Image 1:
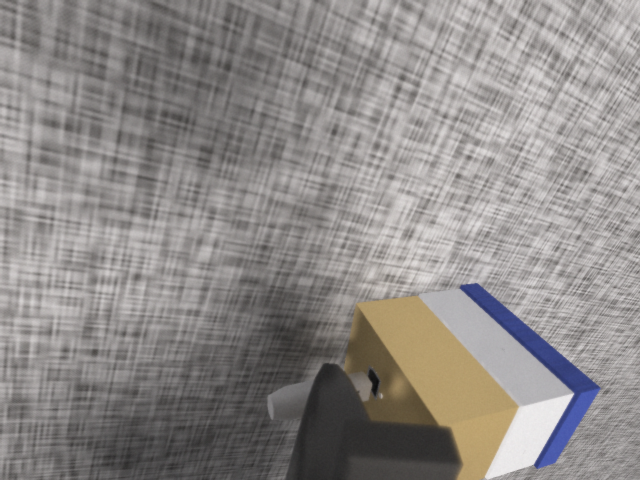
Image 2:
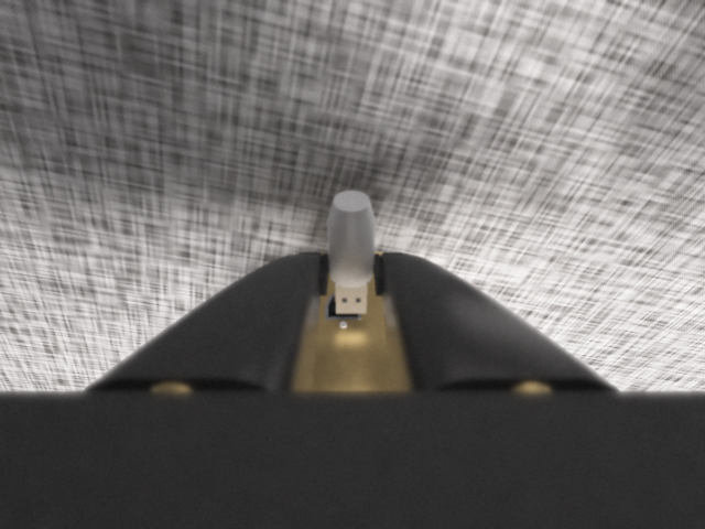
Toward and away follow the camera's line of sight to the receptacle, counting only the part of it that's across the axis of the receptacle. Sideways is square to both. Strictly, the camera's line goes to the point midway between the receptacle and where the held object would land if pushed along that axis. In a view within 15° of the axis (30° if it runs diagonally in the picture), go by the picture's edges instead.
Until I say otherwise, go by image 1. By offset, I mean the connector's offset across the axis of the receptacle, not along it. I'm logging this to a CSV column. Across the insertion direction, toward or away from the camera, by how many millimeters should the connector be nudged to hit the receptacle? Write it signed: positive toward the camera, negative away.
-3.4

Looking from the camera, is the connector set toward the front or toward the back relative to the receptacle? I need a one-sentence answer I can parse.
It is set toward the front.

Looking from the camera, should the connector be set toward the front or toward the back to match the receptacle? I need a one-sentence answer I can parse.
It should be set toward the back.

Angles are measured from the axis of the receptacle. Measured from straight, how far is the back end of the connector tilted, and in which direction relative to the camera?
1.9°, toward the camera

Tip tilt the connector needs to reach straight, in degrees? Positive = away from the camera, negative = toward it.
-1.9°

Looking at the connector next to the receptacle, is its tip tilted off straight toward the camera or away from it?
Its tip is tilted off away from the camera.

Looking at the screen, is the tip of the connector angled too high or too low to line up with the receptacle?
Too high
